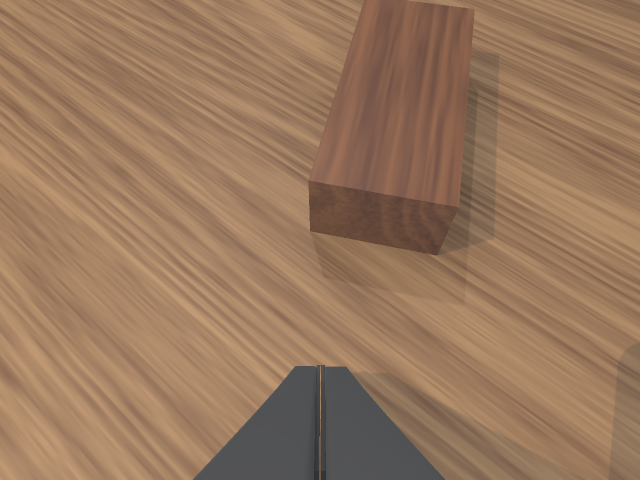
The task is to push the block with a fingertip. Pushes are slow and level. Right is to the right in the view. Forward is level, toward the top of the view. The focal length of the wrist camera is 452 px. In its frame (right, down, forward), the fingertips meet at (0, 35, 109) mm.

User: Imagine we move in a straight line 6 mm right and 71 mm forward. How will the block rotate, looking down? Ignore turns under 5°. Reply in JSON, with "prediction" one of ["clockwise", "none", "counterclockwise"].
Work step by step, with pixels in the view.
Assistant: The push goes from (320, 383) to (338, 161).
In the view, it goes mostly up.
The center of mass is at (398, 112).
The push's line passes left of the center of mass.
Pushing up, left of the center of mass, turns it clockwise.
Answer: {"prediction": "clockwise"}
